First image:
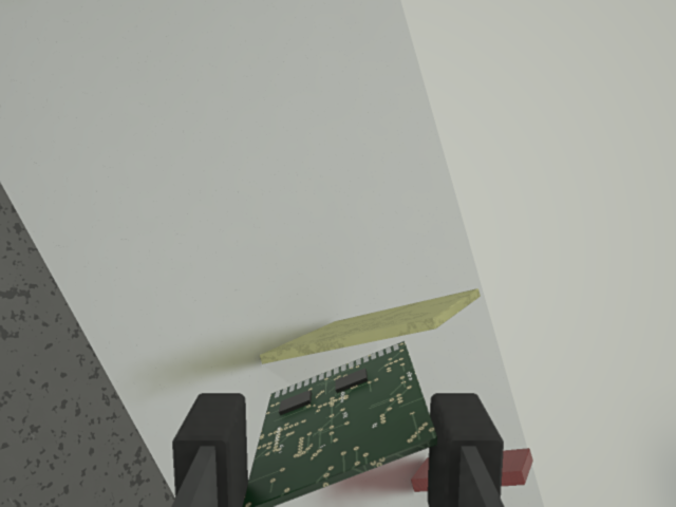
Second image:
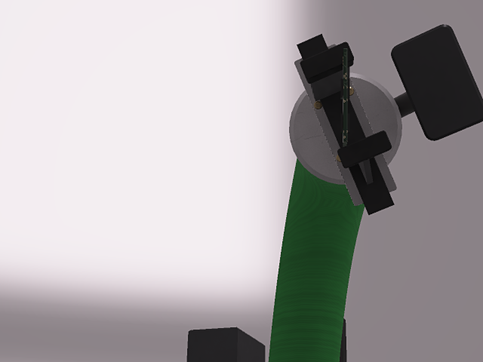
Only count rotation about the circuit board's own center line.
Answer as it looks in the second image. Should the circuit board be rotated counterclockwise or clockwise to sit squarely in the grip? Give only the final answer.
counterclockwise
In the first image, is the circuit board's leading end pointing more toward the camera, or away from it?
away
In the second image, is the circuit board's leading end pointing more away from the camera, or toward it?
toward
